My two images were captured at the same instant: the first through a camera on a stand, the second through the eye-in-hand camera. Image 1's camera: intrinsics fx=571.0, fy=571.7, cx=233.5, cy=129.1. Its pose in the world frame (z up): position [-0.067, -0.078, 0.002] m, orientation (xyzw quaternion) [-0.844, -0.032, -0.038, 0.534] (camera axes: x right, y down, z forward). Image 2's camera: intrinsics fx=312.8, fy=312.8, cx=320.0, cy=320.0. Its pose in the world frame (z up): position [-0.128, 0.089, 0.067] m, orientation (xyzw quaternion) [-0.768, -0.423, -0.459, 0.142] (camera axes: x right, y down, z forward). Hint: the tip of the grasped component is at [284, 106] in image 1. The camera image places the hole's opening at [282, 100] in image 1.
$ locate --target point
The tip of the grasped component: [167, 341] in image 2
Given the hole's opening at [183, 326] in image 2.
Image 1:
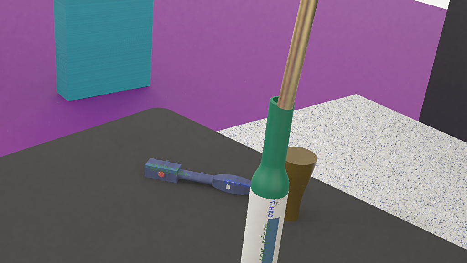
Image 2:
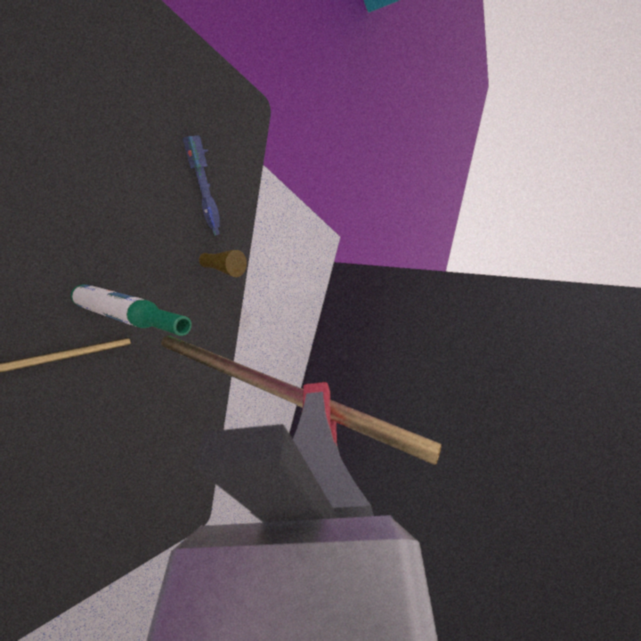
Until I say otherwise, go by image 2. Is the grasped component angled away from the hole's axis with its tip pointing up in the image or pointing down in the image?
up

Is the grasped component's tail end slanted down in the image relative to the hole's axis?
yes

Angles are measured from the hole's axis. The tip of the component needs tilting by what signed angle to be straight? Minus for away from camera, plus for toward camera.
-4°

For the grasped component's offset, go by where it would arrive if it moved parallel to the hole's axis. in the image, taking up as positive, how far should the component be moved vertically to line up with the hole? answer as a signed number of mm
+10 mm

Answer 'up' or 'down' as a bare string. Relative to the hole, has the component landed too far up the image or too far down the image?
down

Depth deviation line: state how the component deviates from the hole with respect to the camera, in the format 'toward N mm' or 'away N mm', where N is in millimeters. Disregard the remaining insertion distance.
toward 7 mm

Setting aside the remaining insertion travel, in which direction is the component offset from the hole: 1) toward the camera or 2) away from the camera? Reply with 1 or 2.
1
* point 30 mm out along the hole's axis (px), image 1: [292, 33]
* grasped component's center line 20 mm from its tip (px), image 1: [295, 60]
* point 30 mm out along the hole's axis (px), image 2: [217, 336]
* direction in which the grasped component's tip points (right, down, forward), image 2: [-0.85, -0.22, 0.48]
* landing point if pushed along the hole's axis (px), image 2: [164, 340]
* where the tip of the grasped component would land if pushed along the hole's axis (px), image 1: [283, 112]
